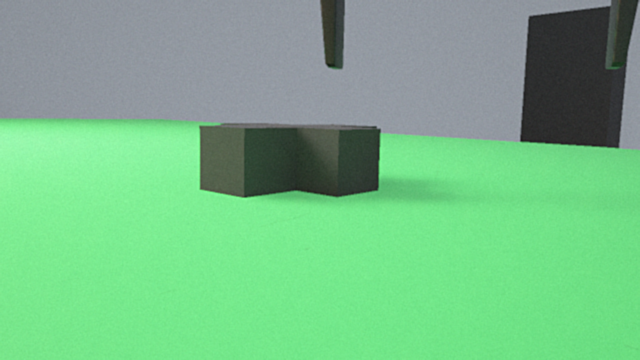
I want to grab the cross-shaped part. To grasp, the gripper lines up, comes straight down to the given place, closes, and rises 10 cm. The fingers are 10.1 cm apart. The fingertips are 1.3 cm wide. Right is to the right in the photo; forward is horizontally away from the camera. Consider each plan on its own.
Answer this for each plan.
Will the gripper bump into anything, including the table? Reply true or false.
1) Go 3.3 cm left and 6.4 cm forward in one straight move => false
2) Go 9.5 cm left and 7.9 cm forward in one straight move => false
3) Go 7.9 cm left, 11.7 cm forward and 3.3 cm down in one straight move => false
